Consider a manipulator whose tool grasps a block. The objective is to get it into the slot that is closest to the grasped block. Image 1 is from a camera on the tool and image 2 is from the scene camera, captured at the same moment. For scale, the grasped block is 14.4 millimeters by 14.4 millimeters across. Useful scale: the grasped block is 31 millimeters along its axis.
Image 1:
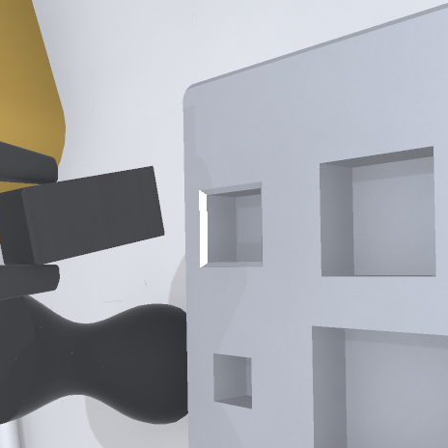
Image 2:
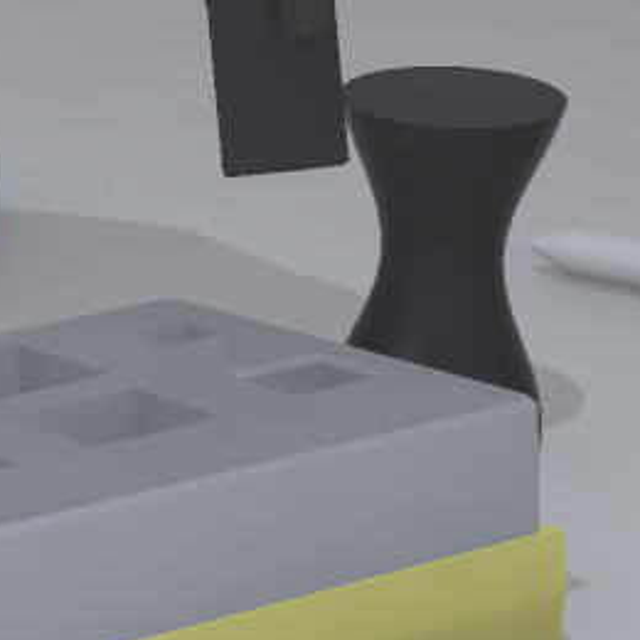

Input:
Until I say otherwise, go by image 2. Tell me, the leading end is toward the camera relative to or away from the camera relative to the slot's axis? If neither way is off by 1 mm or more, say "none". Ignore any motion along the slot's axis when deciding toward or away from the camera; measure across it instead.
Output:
Toward
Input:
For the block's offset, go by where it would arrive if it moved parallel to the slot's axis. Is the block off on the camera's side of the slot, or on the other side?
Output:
the camera's side
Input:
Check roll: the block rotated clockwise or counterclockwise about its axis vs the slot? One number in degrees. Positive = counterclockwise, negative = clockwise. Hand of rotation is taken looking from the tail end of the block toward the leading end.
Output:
0
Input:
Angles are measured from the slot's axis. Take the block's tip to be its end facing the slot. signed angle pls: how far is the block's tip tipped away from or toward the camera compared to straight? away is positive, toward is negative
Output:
-12°
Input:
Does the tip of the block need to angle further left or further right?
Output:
Further left
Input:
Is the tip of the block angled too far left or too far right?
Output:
Too far right
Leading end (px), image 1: (140, 203)
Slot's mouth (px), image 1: (229, 226)
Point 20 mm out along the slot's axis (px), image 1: (171, 224)
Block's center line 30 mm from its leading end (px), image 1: (16, 228)
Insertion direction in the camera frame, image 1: [0.81, -0.01, 0.59]
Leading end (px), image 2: (286, 171)
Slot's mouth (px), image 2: (309, 372)
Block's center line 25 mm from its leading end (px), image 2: (271, 13)
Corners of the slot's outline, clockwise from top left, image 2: (233, 373), (319, 353), (385, 372), (298, 392)
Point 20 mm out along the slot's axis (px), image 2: (305, 253)
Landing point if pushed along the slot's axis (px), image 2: (293, 383)
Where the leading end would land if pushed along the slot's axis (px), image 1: (248, 209)
